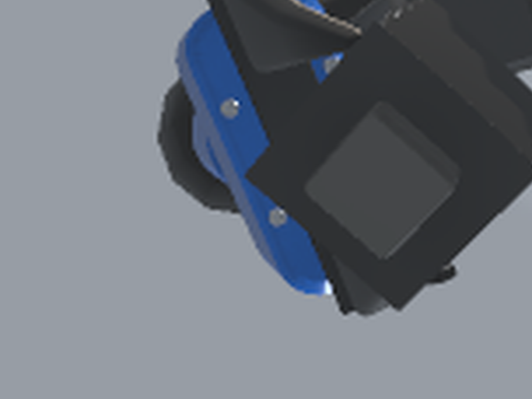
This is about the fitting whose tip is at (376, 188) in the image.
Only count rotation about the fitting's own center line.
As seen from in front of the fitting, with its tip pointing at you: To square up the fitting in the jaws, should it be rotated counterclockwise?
No
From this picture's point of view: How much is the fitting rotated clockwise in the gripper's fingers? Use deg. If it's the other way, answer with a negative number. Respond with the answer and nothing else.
-27.6
